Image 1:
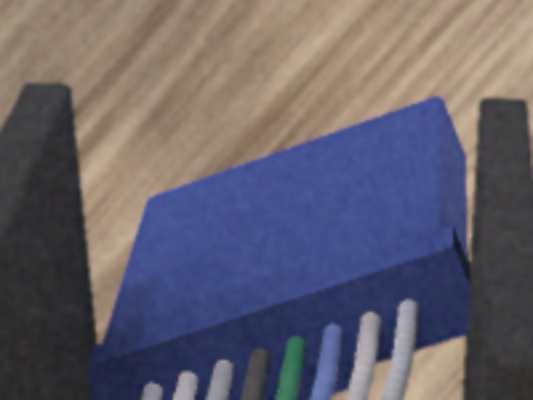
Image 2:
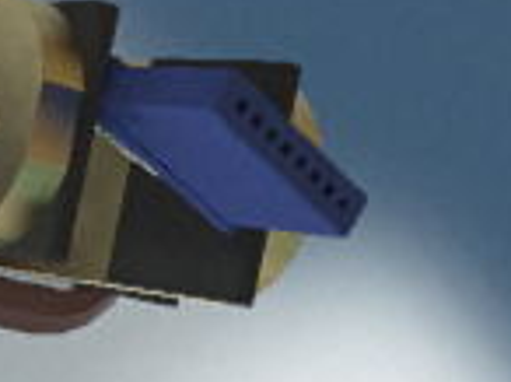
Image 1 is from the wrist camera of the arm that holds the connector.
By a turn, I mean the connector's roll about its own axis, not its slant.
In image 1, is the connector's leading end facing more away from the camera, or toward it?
away
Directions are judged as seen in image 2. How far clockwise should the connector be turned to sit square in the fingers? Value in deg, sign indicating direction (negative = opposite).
-23
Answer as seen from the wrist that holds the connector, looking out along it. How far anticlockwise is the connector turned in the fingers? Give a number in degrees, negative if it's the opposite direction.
23
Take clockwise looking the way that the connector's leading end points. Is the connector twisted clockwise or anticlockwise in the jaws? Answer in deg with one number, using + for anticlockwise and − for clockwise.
23
